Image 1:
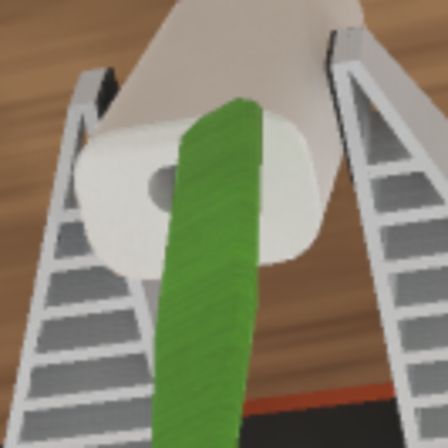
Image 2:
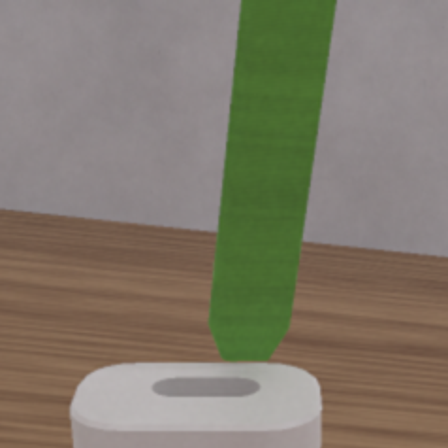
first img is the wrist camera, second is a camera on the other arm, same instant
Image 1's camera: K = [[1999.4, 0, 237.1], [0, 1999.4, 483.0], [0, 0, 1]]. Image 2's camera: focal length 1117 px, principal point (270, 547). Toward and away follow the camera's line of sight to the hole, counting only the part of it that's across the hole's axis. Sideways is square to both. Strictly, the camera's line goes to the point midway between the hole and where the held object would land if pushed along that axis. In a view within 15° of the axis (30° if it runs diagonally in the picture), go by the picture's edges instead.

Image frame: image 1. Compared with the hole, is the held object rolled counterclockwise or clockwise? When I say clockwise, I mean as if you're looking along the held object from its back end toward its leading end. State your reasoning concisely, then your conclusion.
Across its leading end, its midline runs from (199, 127) to (246, 102)
Matched to the hole, that would run from (196, 120) to (249, 109)
So it's rolled about 18° counterclockwise
=> Counterclockwise

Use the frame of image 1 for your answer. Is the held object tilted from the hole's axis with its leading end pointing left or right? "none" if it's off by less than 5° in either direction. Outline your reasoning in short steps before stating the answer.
Leading end at (222, 115)
50 mm back along its center line: (205, 321)
If it were straight, that would be at (127, 311)
The difference has a component of 74.7 px right
At about 11.85 px/mm, that's 74.7 / 11.85 = 6.3 mm
Its back end leans asin(6.3 / 50) = 7° that way, so its leading end points left
=> Left

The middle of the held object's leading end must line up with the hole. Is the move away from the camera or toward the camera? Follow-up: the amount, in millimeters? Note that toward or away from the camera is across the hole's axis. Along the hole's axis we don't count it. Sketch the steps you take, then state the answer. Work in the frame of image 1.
Image 1: leading end at (222, 115), hole at (201, 185)
Image 2: leading end at (245, 357), hole at (205, 387)
Let g be the gap along the axis, d the offset away from image 1's camera, and s the offset to the right in image 1
s ≈ -1.2 mm
In image 1 it looks -7.7 mm out along the axis: 0.4 g + 0.92 d + 0.01 s = -7.7
In image 2 it looks 3.2 mm out along the axis: 0.92 g - 0.29 d - 0.25 s = 3.2
Solving: g = 0.5 mm, d = -8.6 mm
=> Away, 8.6 mm
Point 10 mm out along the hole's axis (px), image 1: (184, 220)
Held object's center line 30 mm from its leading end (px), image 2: (279, 81)
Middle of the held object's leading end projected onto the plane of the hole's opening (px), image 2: (245, 361)
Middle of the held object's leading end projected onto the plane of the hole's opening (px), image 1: (223, 113)

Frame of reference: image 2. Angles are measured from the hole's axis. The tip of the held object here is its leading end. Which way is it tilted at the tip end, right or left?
left

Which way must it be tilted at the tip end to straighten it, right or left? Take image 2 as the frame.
right
